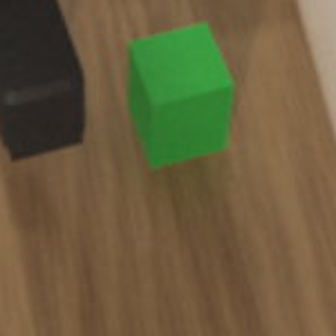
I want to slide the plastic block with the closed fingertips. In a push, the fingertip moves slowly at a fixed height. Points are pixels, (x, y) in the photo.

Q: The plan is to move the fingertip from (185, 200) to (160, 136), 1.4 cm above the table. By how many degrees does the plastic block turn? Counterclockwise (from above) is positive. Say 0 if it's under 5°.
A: -20
